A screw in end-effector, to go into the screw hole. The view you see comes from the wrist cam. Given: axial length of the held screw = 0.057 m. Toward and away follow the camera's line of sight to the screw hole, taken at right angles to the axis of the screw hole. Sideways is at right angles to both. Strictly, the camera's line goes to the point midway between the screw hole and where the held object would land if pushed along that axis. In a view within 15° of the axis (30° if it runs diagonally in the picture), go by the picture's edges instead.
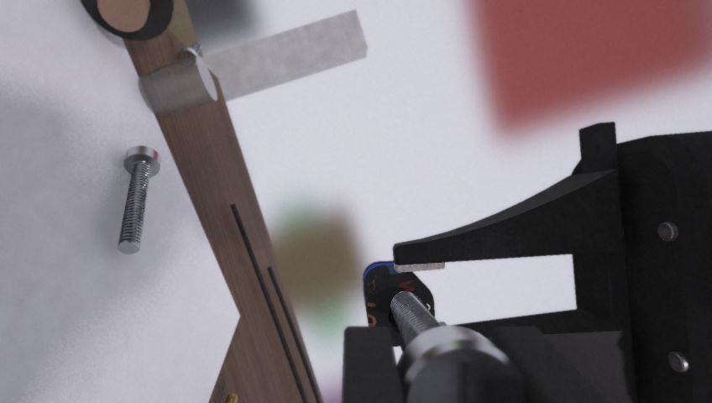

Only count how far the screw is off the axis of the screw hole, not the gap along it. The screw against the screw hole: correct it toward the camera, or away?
away

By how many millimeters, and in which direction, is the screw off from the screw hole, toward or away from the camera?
3.6 mm toward the camera

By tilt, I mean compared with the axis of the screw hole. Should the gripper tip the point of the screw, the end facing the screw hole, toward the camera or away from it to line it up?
Toward the camera

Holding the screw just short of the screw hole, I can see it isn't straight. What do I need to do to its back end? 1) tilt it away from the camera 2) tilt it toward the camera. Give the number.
1
